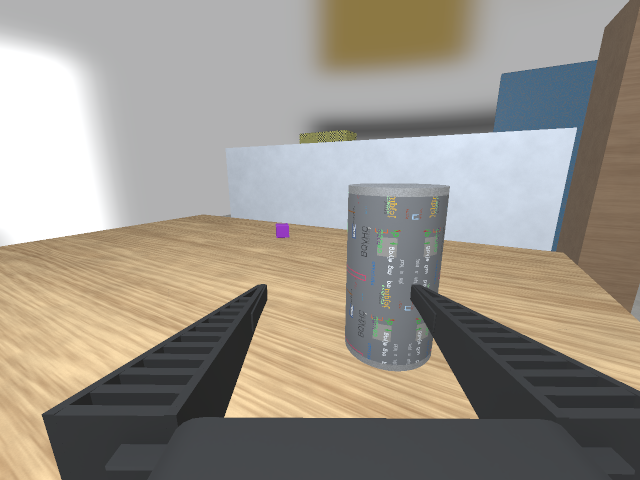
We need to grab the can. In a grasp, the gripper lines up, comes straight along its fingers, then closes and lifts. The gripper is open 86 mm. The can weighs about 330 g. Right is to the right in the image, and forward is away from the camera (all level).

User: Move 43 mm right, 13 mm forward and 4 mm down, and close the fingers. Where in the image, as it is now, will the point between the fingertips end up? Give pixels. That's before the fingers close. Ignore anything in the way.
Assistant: (403, 288)

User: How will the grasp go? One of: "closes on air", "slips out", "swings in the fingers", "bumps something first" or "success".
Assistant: slips out
